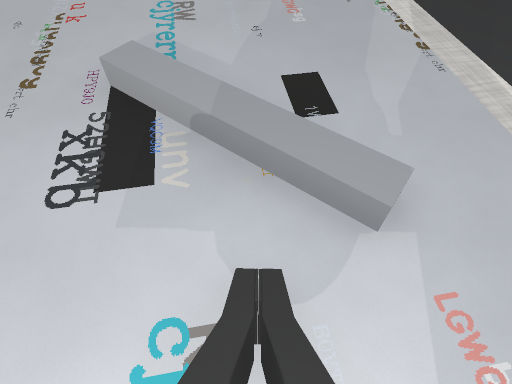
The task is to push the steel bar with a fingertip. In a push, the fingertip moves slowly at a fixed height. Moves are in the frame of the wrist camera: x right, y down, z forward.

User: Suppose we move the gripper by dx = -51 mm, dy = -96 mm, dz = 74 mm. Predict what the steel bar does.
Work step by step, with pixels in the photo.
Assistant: The push goes from [258, 288] to [171, 89].
In the photo, it goes mostly up.
The center of mass is at [232, 118].
The push's line passes left of the center of mass.
Pushing up, left of the center of mass, turns it clockwise.
Answer: It slides, and turns clockwise by about 10° (seen from above).

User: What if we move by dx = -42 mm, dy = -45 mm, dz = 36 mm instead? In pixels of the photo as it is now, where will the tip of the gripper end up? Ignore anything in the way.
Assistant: [169, 171]
